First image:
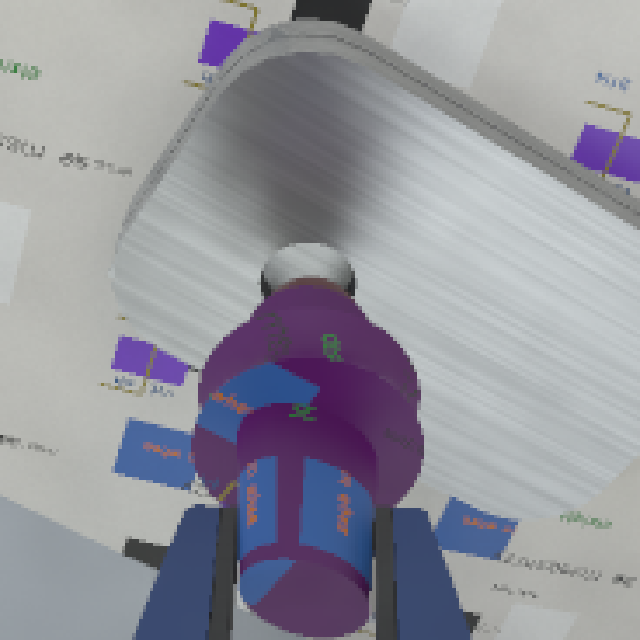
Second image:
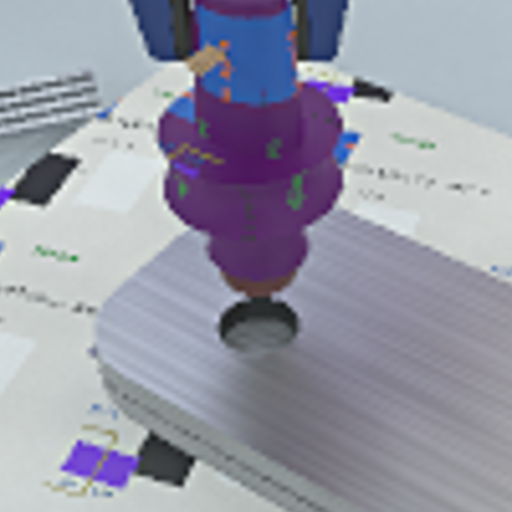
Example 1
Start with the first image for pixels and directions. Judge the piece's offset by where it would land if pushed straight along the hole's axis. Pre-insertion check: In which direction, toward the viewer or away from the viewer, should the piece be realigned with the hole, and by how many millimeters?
Away from the viewer, 2.0 mm
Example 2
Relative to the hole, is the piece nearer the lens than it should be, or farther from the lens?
Nearer
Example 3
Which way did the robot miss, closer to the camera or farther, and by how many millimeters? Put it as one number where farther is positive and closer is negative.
-2.0 mm
